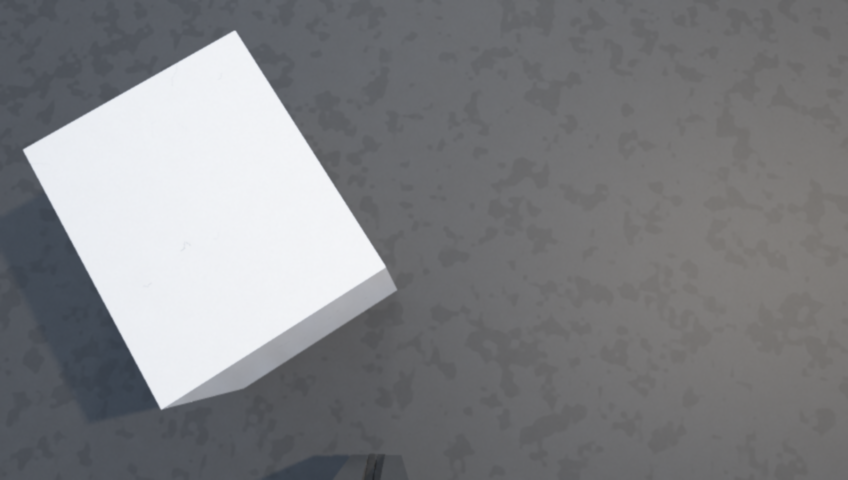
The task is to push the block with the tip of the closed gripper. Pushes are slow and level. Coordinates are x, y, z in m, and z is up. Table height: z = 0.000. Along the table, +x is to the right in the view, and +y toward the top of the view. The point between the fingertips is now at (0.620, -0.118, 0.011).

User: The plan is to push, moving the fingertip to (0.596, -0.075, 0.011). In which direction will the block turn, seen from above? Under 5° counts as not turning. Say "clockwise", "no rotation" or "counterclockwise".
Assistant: no rotation
